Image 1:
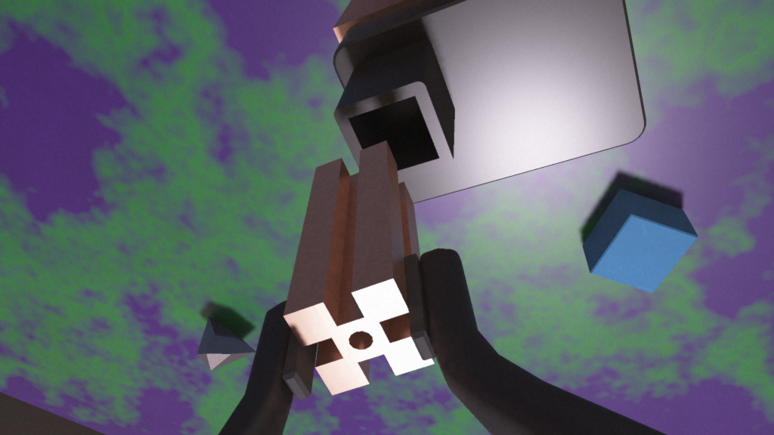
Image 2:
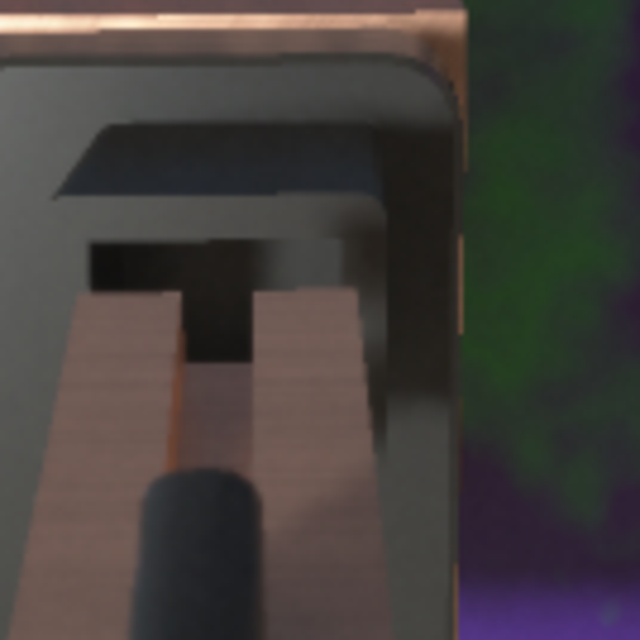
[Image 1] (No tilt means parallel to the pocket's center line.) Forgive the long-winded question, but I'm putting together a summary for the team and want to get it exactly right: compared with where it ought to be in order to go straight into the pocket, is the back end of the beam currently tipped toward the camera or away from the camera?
Toward
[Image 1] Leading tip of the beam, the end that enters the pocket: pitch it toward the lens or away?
Toward the lens
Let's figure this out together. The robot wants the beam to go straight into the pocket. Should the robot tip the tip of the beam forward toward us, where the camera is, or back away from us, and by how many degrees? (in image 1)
Forward toward us, 7 degrees.
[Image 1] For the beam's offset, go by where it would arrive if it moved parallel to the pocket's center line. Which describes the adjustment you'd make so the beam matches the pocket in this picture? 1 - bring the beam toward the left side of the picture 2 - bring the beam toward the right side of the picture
2
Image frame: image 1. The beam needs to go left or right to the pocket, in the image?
Right
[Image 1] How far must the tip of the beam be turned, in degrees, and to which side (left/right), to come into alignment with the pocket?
6 degrees, right
